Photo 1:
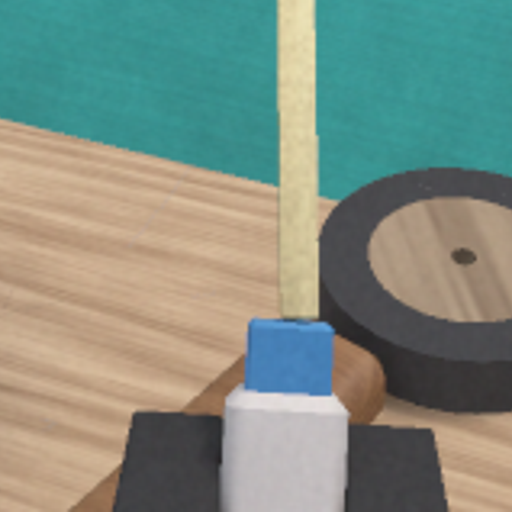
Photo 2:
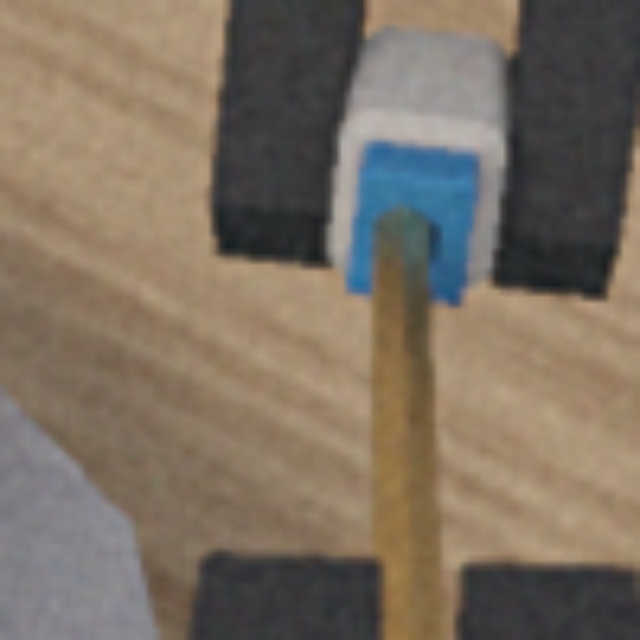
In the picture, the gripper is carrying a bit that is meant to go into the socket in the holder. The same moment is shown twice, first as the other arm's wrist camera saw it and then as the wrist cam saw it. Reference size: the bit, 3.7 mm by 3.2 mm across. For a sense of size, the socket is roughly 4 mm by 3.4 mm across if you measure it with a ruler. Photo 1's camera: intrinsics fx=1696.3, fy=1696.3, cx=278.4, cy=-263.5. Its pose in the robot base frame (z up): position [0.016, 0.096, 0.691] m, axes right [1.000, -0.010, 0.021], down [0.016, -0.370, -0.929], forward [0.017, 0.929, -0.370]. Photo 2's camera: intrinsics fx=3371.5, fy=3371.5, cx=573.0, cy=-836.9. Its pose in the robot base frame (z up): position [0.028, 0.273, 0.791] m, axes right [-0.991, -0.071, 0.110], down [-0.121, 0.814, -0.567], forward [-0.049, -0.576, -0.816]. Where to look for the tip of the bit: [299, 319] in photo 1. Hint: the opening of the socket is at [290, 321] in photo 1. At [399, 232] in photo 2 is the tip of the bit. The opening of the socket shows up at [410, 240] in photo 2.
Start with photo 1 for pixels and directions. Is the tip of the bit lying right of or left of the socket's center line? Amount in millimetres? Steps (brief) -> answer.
Tip at [299, 319], socket at [290, 321]
Gap along the axis ≈ 0.3 mm
Pushed straight in, it lands at [298, 322]
Its miss has a component of 8.7 px right
Scale that way ≈ 11.87 px/mm
Offset = 8.7 / 11.87 = 0.7 mm
=> 0.7 mm right
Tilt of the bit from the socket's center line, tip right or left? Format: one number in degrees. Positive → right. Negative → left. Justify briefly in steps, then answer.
Tip at [299, 319]
20 mm back along its center line: [296, 78]
If it were straight, that would be at [312, 78]
The difference has a component of 16.1 px left
At about 11.41 px/mm, that's 16.1 / 11.41 = 1.4 mm
Its rear end leans asin(1.4 / 20) = 4° that way, so its tip points right
=> 4
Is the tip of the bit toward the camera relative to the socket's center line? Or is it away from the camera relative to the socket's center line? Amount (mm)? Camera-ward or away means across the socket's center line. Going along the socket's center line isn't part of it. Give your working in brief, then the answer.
Photo 1: tip at [299, 319], socket at [290, 321]
Photo 2: tip at [399, 232], socket at [410, 240]
Let g be the gap along the axis, d the offset away from photo 1's camera, and s the offset to the right in photo 1
s ≈ 0.7 mm
In photo 1 it looks 0.2 mm out along the axis: 1.0 g + 0.04 d = 0.2
In photo 2 it looks -0.3 mm out along the axis: 0.36 g + 0.93 d - 0.01 s = -0.3
Solving: g = 0.2 mm, d = -0.4 mm
=> 0.4 mm toward
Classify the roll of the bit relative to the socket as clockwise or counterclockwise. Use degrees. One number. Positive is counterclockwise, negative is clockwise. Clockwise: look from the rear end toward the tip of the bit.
3
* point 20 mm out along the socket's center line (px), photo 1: [303, 81]
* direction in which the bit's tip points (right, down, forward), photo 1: [0.01, 0.95, -0.30]
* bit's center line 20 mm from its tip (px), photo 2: [402, 380]
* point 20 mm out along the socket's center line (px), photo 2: [389, 381]
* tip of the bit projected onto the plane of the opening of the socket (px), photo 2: [399, 231]
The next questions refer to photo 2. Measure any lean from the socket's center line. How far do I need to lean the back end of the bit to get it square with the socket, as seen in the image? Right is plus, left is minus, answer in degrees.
-4°
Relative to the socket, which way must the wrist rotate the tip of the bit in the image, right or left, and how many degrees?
Right, 4 degrees
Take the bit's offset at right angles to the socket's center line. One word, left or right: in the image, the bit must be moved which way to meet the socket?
right
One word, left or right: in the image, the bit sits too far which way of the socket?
left
